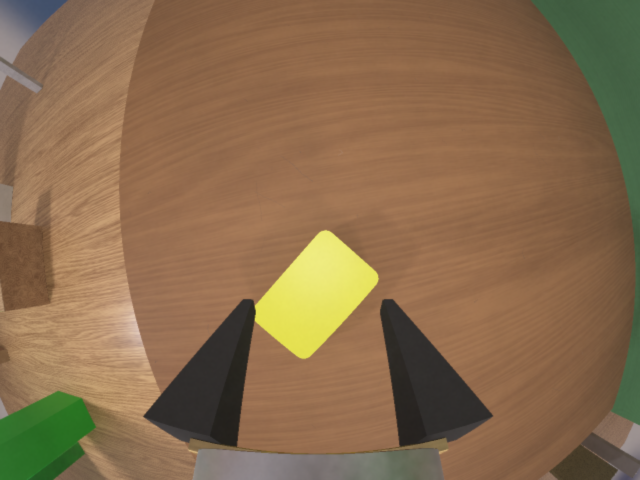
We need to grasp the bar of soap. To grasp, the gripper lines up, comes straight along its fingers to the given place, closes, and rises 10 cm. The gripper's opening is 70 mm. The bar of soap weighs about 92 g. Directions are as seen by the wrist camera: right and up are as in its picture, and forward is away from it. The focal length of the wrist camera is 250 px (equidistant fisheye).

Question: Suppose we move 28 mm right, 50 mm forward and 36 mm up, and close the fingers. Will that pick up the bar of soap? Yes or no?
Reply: No

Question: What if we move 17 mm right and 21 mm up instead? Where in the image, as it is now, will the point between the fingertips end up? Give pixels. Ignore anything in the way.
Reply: (348, 267)

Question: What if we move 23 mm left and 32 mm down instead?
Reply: (278, 357)

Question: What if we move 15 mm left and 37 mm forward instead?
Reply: (297, 292)

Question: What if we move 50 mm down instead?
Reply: (318, 384)
